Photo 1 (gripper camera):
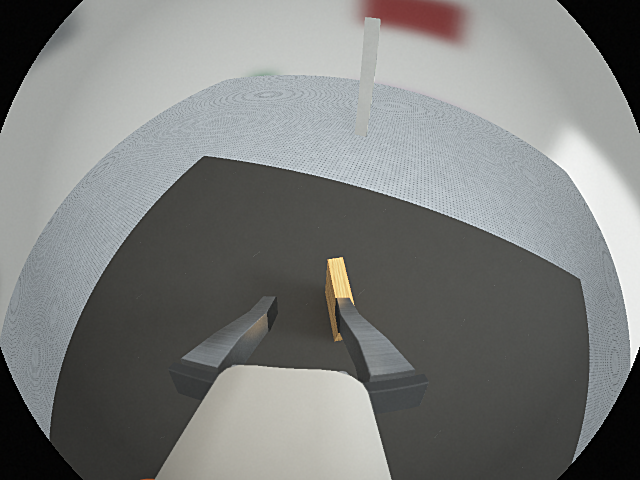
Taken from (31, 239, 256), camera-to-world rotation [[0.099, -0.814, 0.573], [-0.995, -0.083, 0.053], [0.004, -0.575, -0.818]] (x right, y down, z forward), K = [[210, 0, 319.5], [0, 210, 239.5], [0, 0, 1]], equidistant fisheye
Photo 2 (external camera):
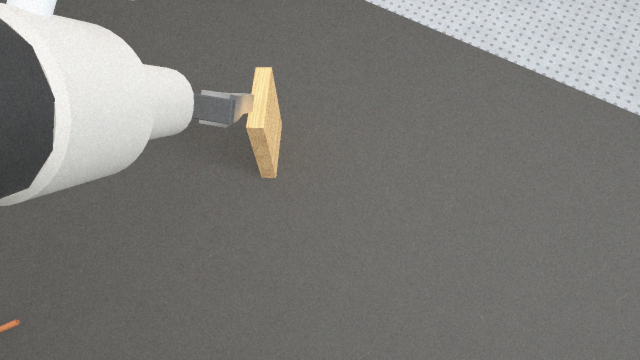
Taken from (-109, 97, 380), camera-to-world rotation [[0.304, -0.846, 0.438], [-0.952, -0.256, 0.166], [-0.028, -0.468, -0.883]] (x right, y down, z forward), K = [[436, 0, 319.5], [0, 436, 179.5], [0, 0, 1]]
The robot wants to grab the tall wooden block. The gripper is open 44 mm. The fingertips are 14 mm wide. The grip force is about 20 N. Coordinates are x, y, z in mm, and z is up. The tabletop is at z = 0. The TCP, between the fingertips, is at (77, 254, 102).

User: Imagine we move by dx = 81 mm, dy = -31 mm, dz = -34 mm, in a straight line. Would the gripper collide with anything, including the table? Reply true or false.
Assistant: true

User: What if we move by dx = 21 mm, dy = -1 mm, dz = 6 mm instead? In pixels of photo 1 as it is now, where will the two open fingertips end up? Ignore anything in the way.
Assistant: (282, 277) and (339, 278)

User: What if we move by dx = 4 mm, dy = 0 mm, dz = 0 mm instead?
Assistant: (278, 300) and (335, 301)

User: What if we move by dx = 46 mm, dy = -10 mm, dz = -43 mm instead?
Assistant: (301, 276) and (344, 276)
